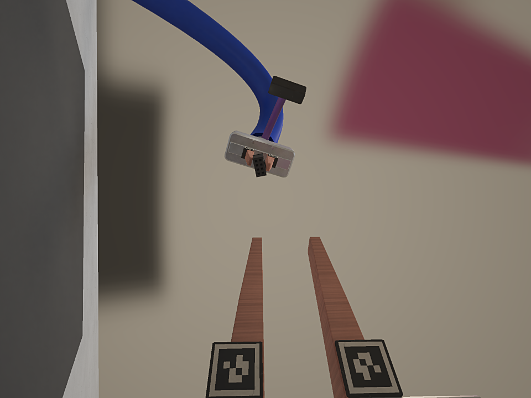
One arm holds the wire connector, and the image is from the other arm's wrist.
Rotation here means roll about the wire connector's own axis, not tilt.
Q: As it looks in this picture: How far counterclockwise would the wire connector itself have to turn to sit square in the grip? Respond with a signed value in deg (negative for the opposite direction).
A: -28
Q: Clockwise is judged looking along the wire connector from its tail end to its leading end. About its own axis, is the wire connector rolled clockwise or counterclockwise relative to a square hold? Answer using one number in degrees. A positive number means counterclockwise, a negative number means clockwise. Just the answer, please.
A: -28
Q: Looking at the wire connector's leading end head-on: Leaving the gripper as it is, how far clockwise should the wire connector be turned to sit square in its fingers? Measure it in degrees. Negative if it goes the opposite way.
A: 28
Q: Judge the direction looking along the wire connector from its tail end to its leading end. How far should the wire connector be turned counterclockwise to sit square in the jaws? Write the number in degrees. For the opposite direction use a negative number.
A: 28
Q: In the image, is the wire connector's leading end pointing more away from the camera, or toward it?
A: Toward
